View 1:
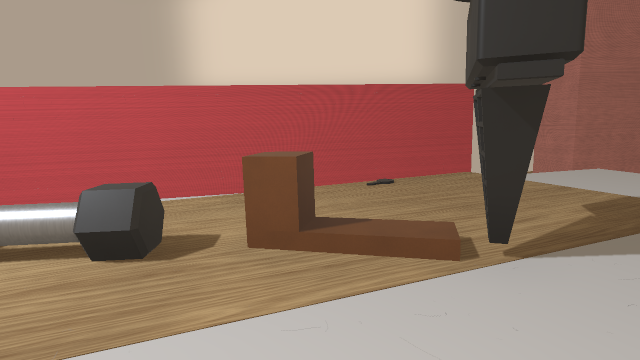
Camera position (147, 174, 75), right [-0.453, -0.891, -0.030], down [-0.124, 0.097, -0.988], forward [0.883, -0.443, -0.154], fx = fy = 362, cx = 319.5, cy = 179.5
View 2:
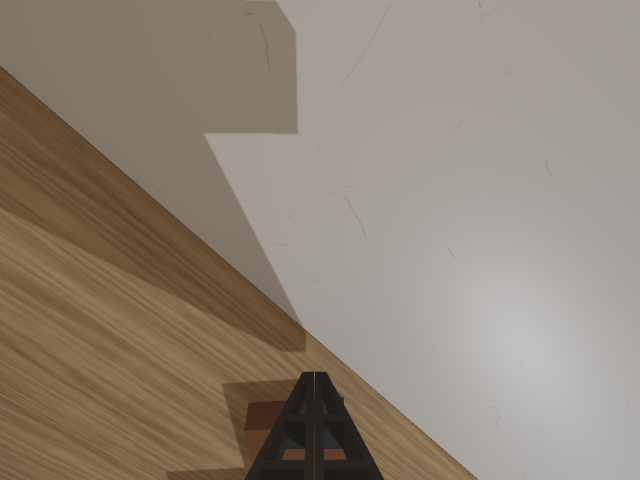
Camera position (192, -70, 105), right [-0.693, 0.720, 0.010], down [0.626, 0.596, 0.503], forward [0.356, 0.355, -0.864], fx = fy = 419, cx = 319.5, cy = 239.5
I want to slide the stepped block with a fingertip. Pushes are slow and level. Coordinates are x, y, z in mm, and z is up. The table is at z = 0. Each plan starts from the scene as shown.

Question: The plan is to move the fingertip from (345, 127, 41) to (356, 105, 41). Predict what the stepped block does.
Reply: It slides, and turns clockwise by about 10° (seen from above).

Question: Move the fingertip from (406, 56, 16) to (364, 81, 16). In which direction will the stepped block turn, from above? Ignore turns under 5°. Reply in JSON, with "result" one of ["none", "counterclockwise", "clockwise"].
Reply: {"result": "counterclockwise"}

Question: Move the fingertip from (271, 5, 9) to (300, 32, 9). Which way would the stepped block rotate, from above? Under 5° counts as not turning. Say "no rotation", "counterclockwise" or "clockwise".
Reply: no rotation
